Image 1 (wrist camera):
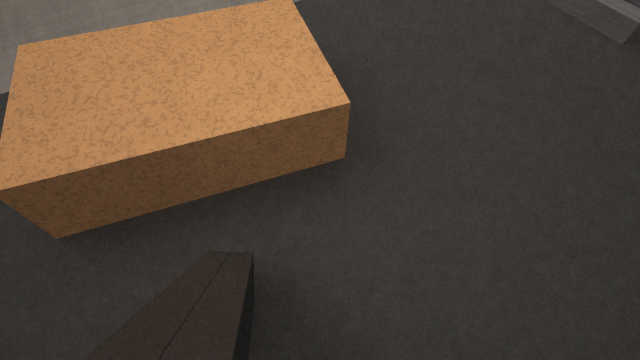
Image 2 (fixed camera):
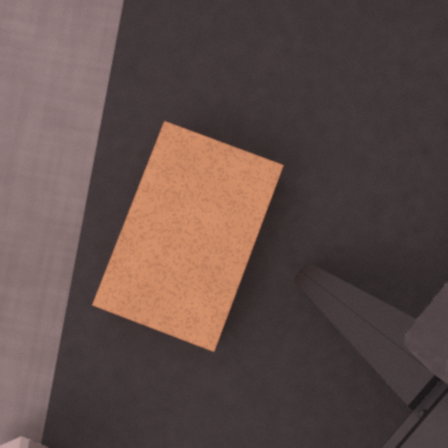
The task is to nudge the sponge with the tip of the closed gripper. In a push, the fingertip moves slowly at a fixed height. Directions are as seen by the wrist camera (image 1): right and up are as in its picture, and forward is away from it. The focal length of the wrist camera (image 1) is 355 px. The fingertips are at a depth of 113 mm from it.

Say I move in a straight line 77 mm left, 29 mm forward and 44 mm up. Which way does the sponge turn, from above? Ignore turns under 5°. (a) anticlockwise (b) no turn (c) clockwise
c
